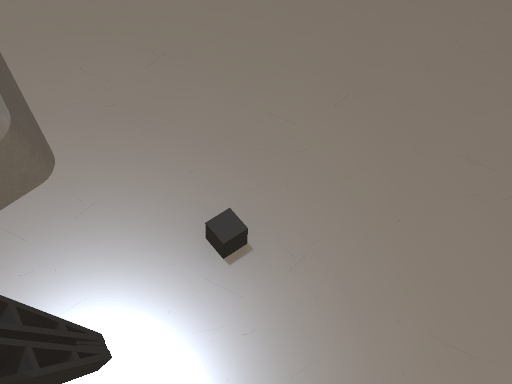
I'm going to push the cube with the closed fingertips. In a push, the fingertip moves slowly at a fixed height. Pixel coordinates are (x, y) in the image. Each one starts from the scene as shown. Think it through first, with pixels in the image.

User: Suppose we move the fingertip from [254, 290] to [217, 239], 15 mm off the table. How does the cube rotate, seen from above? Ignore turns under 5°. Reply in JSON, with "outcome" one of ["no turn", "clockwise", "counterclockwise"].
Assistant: Center of mass: [226, 233]
Looking along the push, its line passes 9 mm left of the center of mass.
Pushing on the left turns it clockwise.
Answer: {"outcome": "clockwise"}

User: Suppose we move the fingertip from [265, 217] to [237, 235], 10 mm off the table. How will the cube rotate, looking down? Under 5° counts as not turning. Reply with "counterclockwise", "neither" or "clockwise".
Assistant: Center of mass: [226, 233]
Looking along the push, its line passes 5 mm left of the center of mass.
Pushing on the left turns it clockwise.
Answer: clockwise
